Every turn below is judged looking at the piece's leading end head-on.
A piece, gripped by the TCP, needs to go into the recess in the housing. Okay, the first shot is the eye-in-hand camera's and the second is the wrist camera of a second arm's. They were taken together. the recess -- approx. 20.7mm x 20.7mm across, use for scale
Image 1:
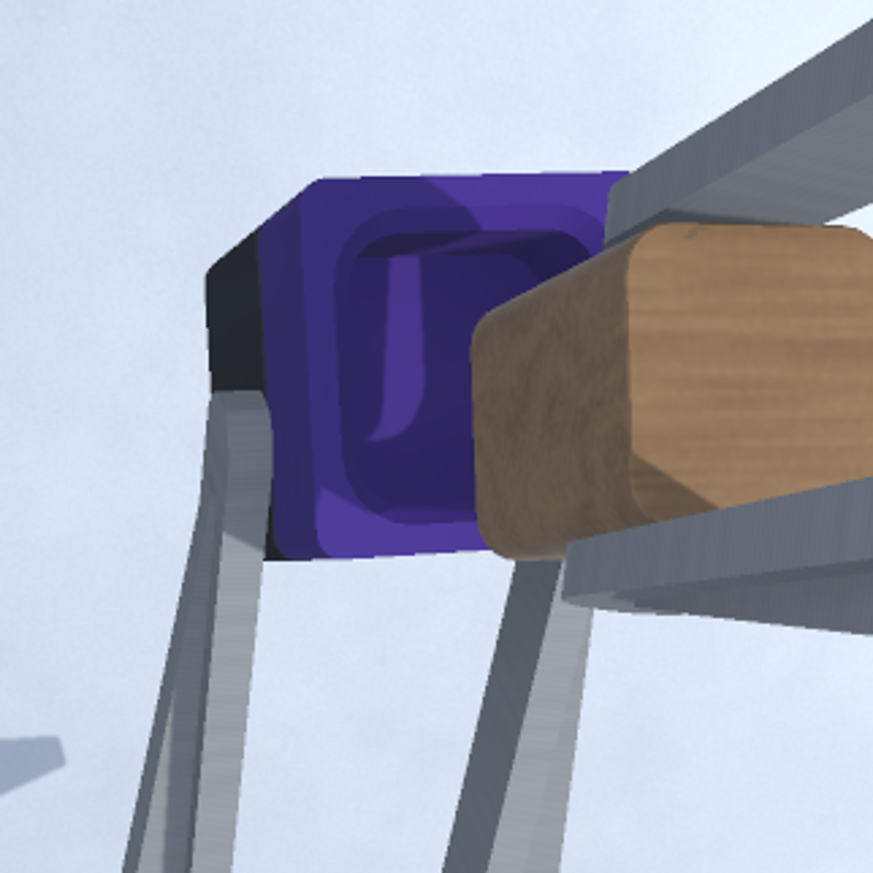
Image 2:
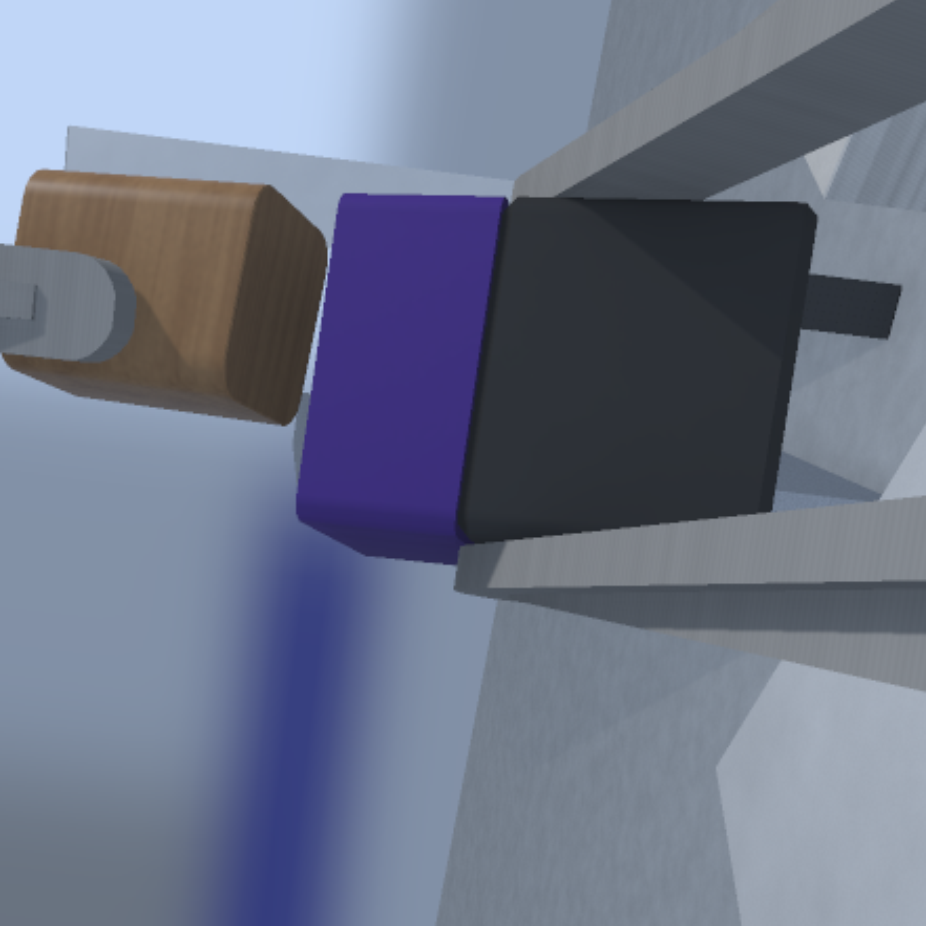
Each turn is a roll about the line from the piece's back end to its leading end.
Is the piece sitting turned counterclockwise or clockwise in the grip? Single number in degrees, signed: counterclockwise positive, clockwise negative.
-9
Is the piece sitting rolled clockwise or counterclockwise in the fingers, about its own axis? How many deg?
clockwise, 9°
